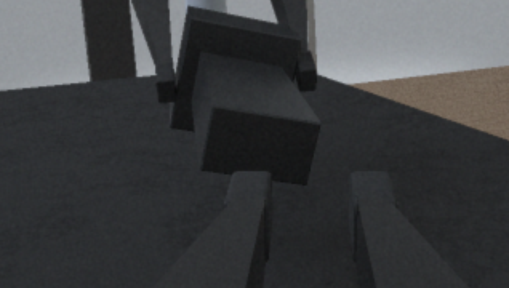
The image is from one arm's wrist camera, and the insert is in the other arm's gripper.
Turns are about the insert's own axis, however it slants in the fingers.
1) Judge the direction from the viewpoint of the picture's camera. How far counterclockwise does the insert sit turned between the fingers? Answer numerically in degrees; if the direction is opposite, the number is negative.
-14.8

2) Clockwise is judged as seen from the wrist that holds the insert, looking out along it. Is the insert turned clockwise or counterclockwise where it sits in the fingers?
Counterclockwise
